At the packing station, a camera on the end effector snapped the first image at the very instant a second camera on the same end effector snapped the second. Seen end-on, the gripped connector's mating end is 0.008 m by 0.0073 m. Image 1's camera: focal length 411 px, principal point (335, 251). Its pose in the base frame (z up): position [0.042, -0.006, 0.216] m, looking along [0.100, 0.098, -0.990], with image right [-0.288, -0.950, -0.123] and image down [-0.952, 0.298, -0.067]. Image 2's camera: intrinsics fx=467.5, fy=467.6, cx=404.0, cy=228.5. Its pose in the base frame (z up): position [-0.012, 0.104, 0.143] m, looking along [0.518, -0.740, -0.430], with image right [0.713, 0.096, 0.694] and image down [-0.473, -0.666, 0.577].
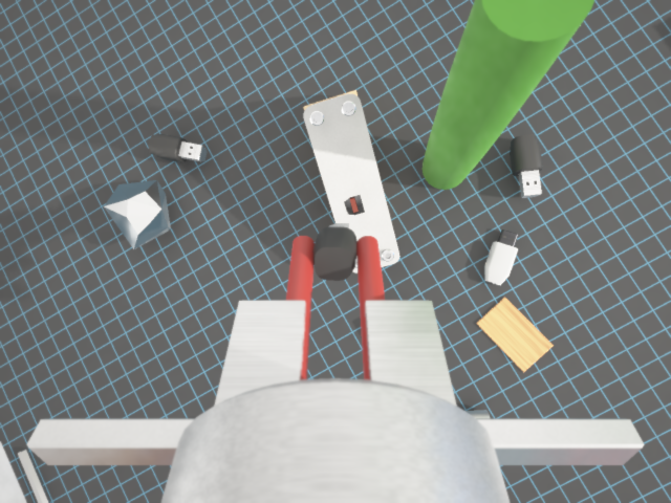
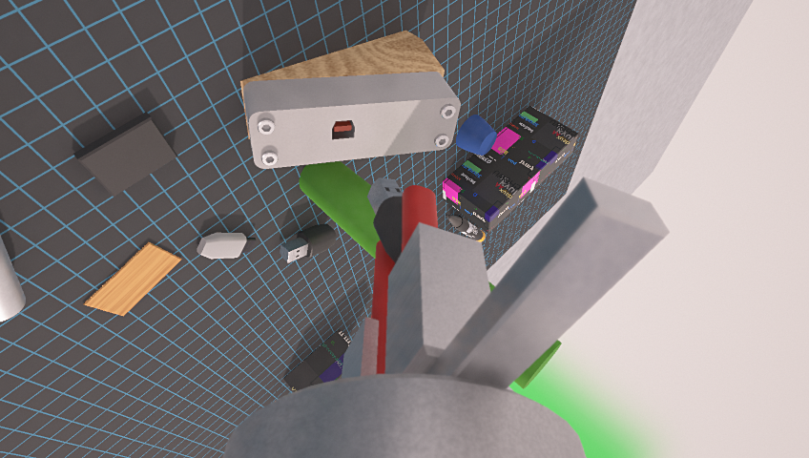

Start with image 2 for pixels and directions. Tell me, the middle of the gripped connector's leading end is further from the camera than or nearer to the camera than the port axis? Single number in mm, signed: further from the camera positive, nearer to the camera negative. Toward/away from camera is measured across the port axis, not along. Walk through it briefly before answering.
Image 2: leading end at (382, 187), port at (343, 129)
Image 1: leading end at (339, 233), port at (354, 205)
Let g be the gap along the axis, d the offset away from image 2's camera, and s the offset to the right in image 2
s ≈ 4.6 mm
In image 2 it looks 20.2 mm out along the axis: 0.61 g + 0.79 d - 0.02 s = 20.2
In image 1 it looks -6.9 mm across the axis (right is positive): 0.89 d - 0.46 s = -6.9
Solving: g = 40.2 mm, d = -5.4 mm
So: -5.4

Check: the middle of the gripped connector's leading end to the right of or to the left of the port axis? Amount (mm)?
4.6 mm right

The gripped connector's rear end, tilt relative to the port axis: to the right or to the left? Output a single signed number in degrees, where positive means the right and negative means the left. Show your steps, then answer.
Leading end at (382, 187)
10 mm back along its center line: (393, 208)
If it were straight, that would be at (392, 210)
The difference has a component of 1.7 px to the right
At about 3.42 px/mm, that's 1.7 / 3.42 = 0.5 mm
Its rear end leans asin(0.5 / 10) = 3° that way, so its leading end points to the left
So: 3

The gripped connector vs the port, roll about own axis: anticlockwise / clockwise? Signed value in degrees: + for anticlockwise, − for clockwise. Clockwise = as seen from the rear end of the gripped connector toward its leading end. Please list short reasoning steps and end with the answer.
Across its leading end, its midline runs from (370, 186) to (393, 188)
Matched to the port, that would run from (369, 189) to (394, 185)
So it's rolled about 16° clockwise
So: -16

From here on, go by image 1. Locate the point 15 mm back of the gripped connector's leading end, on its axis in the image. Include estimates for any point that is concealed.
(336, 247)

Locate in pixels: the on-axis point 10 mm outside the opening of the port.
(355, 211)

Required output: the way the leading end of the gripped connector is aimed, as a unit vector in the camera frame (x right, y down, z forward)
[0.07, -0.35, 0.93]

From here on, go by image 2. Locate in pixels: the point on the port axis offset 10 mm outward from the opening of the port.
(350, 146)

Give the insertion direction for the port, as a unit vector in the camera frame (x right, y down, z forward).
[-0.31, -0.72, 0.62]

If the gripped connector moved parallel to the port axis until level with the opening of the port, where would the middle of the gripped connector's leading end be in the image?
(350, 113)

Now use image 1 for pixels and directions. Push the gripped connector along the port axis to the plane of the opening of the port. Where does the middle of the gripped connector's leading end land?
(338, 205)
